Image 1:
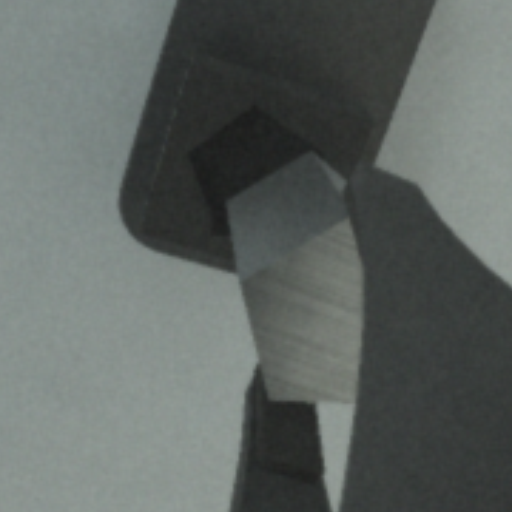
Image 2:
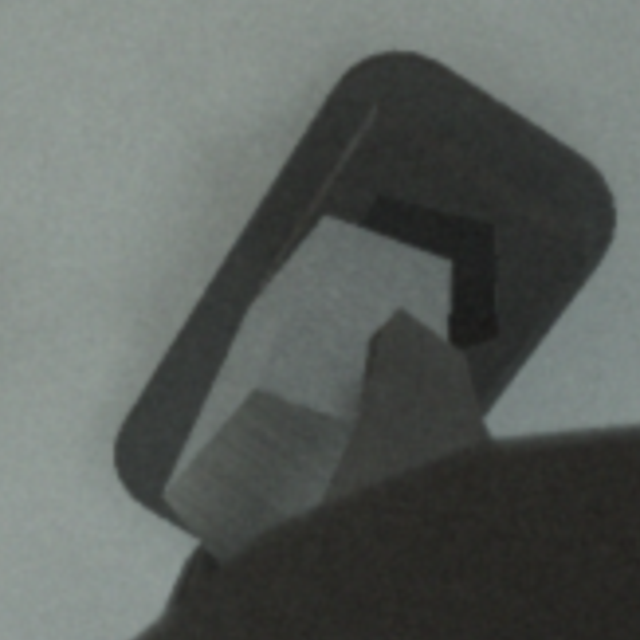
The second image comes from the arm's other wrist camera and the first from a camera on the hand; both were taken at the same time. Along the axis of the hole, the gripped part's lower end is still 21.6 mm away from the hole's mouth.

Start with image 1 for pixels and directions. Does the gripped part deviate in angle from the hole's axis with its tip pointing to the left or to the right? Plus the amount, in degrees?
3° left
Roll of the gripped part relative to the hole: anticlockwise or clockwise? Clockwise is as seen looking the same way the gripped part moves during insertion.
clockwise
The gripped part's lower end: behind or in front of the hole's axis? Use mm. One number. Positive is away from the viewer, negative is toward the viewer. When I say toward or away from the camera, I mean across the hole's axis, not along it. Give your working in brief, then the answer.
Image 1: tip at [302, 231], hole at [254, 178]
Image 2: tip at [358, 315], hole at [416, 285]
Let g be the gap along the axis, d the offset away from image 1's camera, and s the offset to the right in image 1
s ≈ 6.6 mm
In image 1 it looks 9.2 mm out along the axis: 0.3 g + 0.95 d - 0.06 s = 9.2
In image 2 it looks 4.2 mm out along the axis: 0.34 g - 0.94 d - 0.03 s = 4.2
Solving: g = 21.8 mm, d = 3.2 mm
Final answer: 3.2
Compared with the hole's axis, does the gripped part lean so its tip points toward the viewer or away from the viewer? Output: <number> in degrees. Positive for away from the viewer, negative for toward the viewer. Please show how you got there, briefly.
If it were straight, the gripped part would be seen about 21° from end-on
It's seen about 16° from end-on
Its back end leans 21 - 16 = 5° toward the viewer, so its tip points away from the viewer
Final answer: 5
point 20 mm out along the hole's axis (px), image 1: [258, 216]
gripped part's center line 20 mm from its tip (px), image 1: [318, 269]
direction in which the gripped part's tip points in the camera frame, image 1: [-0.12, -0.30, 0.95]
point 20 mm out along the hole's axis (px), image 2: [411, 341]
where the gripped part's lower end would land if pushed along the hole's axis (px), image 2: [370, 256]
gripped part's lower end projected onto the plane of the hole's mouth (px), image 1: [293, 189]
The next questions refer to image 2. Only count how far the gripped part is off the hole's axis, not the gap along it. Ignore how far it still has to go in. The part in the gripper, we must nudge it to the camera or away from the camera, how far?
Away from the camera, 3.1 mm.
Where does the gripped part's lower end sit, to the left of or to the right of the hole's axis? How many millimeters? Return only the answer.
6.7 mm left
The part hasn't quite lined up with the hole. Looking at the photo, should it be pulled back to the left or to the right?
It should be pulled back to the right.
